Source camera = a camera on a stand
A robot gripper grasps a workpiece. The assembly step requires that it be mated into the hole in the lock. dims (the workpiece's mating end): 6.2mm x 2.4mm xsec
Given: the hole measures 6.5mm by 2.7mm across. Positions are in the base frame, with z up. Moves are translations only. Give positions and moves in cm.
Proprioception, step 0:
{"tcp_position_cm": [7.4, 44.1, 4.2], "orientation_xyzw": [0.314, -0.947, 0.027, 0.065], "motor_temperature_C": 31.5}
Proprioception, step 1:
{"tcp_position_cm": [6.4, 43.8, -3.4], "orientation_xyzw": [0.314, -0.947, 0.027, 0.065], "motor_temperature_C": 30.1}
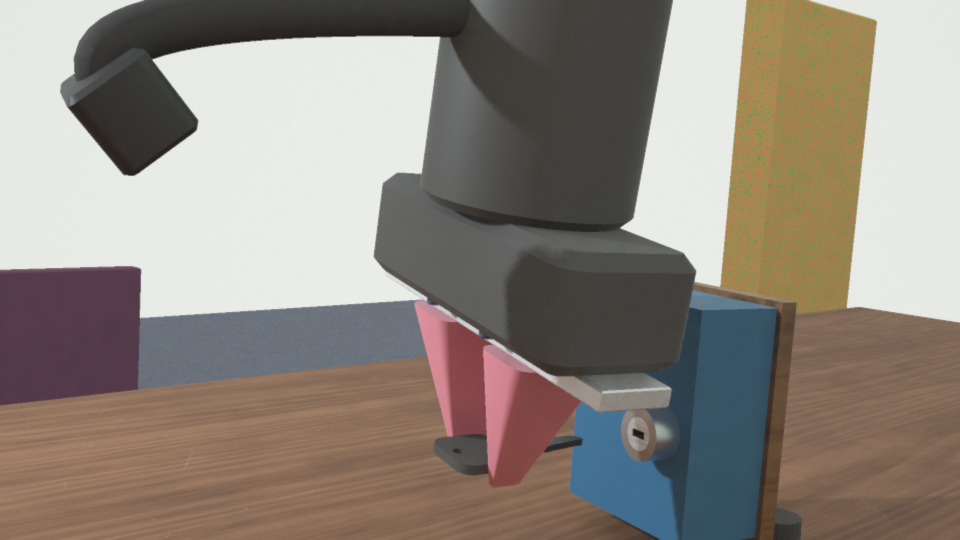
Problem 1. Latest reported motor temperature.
30.1 C
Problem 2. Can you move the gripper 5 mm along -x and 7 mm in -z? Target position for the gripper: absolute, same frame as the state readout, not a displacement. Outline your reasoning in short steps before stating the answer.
Now at [6.4, 43.8, -3.4]
Move by [-0.5, 0.0, -0.7]
x: 6.4 - 0.5 = 5.9
y: 43.8 + 0.0 = 43.8
z: -3.4 - 0.7 = -4.1
So: [5.9, 43.8, -4.1]
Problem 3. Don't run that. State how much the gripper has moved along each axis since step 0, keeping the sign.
[-1.0, -0.3, -7.6]
